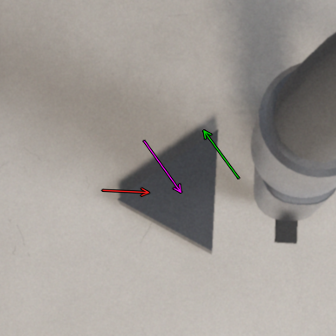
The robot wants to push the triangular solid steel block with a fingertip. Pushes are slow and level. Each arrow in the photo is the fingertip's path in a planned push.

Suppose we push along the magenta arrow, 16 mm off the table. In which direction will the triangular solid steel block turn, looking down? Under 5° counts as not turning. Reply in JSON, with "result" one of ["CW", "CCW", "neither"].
{"result": "neither"}
